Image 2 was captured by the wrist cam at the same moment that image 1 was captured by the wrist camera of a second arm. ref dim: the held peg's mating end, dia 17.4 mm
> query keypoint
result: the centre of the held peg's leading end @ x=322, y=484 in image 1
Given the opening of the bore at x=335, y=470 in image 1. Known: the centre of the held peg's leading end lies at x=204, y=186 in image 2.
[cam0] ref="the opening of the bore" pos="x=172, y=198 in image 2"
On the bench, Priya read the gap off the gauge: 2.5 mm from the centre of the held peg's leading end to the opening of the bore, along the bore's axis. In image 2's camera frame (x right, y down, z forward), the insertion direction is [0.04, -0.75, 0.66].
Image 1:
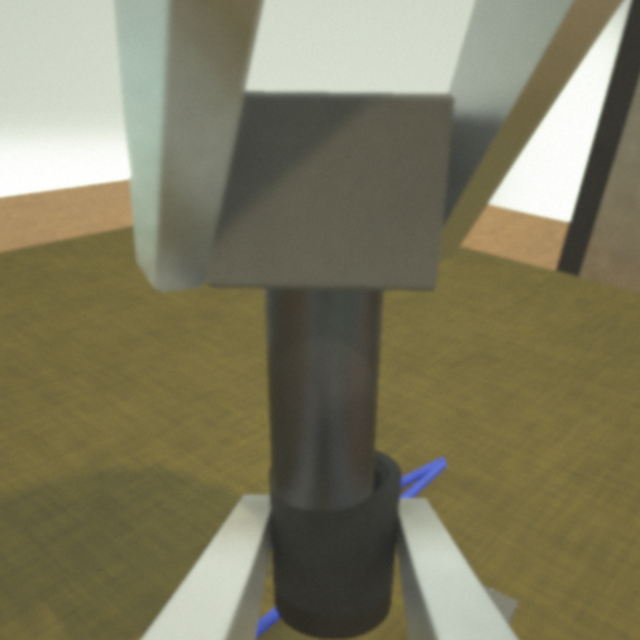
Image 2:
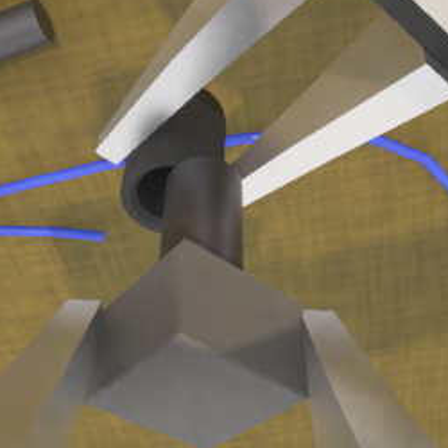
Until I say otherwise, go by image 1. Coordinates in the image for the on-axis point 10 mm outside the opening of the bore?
x=336, y=421
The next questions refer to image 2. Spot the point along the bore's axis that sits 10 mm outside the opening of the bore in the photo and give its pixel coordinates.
x=169, y=228
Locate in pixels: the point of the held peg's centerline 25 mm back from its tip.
x=200, y=268
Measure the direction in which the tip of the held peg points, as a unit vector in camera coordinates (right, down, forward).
[0.04, -0.75, 0.66]
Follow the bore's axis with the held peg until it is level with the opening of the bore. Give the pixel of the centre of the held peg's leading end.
x=204, y=179
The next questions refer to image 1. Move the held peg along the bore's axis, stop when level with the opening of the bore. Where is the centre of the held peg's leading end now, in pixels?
x=322, y=496
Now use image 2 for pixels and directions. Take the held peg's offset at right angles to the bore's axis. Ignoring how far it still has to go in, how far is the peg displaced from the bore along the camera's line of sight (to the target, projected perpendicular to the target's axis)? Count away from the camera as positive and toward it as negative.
-6.8 mm
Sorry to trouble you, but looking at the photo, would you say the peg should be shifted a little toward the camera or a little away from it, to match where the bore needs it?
away
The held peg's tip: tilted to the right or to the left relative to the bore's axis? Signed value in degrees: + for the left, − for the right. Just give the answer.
0
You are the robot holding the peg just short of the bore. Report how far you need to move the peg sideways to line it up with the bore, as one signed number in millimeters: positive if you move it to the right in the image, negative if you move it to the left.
-7.3 mm
